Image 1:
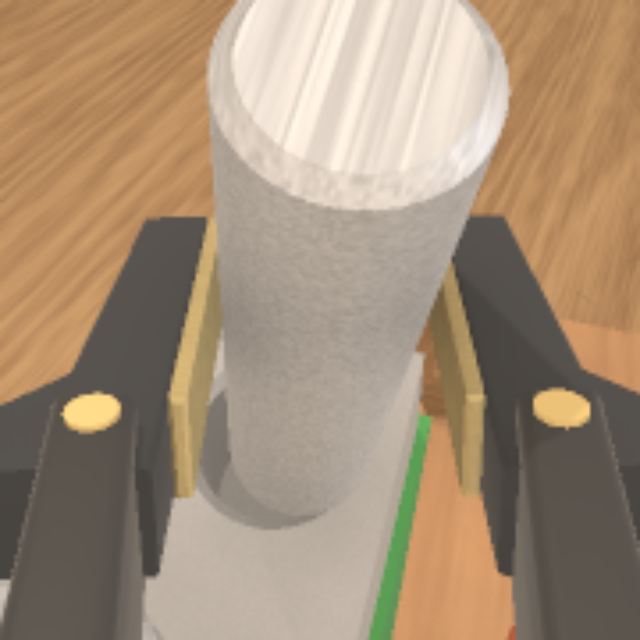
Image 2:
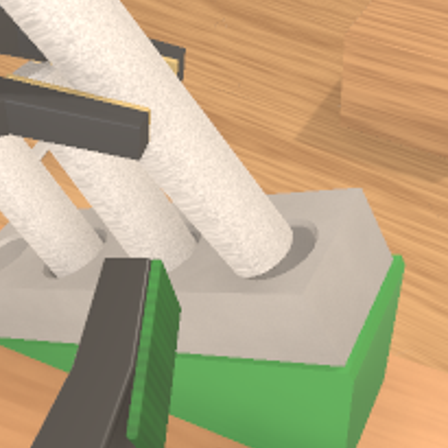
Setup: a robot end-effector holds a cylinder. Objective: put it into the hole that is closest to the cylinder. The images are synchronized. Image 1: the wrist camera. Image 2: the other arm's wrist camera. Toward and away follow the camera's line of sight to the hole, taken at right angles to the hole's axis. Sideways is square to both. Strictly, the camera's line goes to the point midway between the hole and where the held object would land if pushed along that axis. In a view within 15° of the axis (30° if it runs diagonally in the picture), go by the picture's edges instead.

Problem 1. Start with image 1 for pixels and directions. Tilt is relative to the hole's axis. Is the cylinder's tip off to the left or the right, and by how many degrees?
The left, 4°
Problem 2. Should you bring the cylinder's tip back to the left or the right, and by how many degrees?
The right, 4°
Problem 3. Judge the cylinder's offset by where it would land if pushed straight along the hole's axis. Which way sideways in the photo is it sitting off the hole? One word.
right
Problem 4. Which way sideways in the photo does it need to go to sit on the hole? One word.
left
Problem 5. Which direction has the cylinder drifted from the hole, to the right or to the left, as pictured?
It has drifted to the right.
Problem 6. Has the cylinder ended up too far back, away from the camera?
No
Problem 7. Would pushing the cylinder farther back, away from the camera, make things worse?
No
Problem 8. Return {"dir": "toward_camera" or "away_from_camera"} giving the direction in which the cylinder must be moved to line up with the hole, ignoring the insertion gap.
{"dir": "away_from_camera"}
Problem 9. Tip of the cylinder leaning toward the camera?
No
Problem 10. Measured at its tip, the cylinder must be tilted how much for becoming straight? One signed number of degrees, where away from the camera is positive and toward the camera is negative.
-6°
